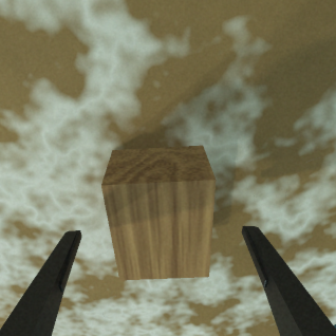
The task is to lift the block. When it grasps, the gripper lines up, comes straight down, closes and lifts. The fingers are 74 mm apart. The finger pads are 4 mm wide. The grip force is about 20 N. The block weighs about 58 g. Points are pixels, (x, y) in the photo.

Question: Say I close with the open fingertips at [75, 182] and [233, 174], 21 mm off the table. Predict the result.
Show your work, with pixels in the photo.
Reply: Way in: clear.
The fingers overlap it by 13 mm from their tips.
Width at the pads: 46 mm
Once gripped, the pads press on it head-on.
Weight: about 58 g
Center of mass: [160, 213], 24 mm horizontally from the middle of where it's gripped
The pads can hold that.
Answer: It's held firmly, and lifts cleanly.
